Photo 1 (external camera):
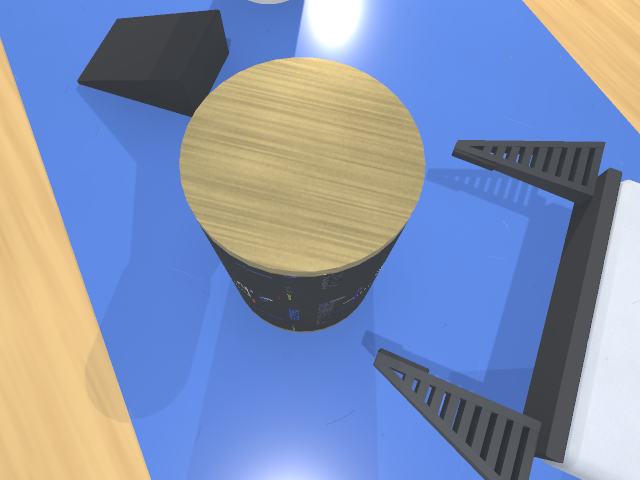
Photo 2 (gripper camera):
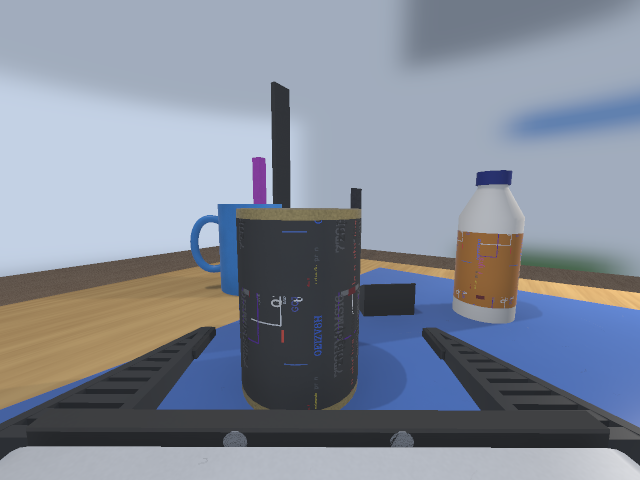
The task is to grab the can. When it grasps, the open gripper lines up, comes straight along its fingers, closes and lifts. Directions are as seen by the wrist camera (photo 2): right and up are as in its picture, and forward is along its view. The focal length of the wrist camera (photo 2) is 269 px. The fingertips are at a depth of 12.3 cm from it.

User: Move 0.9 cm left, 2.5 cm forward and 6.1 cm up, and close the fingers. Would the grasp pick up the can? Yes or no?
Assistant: No

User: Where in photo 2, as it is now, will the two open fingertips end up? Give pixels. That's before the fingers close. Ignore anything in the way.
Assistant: (216, 204) and (388, 205)

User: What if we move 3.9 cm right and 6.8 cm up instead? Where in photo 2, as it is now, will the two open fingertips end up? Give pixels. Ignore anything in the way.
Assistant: (300, 182) and (506, 183)

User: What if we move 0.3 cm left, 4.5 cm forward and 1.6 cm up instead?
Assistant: (239, 281) and (390, 281)
